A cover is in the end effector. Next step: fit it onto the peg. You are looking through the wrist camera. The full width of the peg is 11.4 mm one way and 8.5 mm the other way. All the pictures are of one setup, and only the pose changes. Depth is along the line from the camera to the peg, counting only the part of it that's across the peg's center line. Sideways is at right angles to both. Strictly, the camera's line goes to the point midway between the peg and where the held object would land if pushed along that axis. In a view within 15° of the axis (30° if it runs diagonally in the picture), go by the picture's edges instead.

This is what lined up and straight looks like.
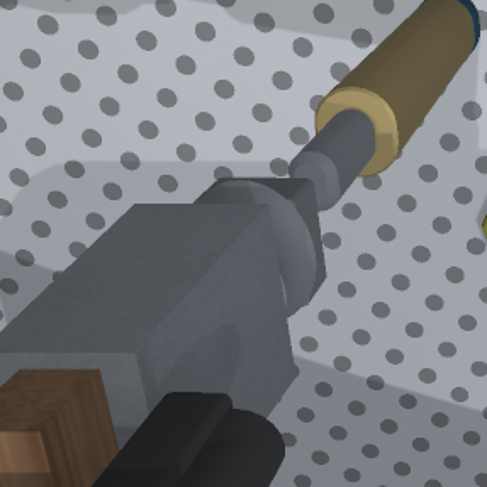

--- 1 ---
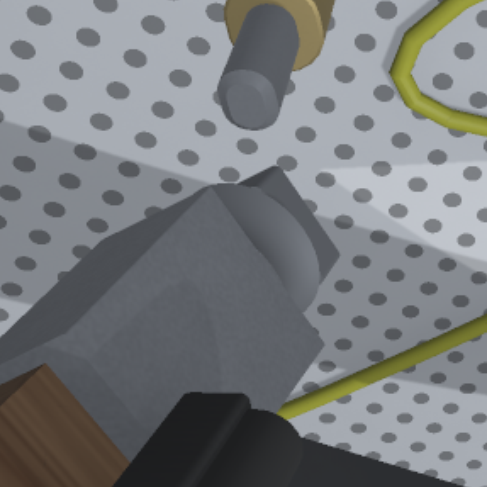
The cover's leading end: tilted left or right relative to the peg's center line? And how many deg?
14° right
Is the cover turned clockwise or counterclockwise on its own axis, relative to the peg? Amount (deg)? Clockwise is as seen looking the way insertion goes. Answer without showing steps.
27° counterclockwise
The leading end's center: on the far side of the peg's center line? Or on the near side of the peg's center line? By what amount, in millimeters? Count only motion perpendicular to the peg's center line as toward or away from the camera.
12.8 mm to the far side
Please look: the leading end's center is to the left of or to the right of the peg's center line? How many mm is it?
8.6 mm right

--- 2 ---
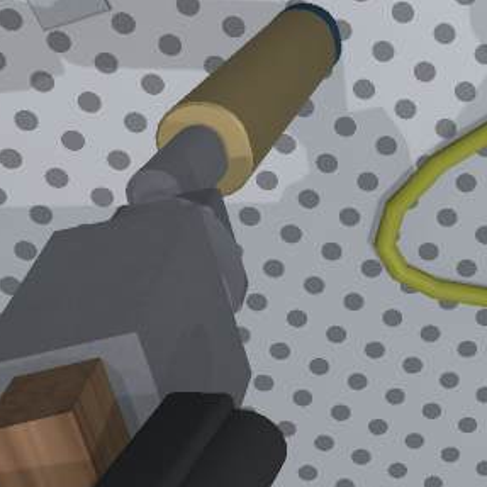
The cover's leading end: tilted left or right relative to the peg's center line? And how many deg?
8° left
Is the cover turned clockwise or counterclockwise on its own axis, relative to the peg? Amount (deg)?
1° counterclockwise
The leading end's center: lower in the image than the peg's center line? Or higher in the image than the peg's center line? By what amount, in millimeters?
4.5 mm lower
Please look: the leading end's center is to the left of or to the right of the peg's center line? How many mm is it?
6.1 mm right

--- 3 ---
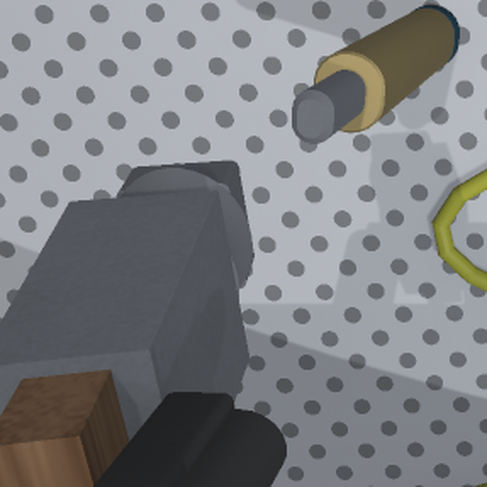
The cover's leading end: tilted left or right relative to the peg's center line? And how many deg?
12° left
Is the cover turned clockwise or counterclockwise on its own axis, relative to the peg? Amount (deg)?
8° counterclockwise
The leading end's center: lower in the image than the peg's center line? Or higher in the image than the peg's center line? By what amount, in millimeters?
2.9 mm lower
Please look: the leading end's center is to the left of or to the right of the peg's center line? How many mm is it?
0.4 mm left
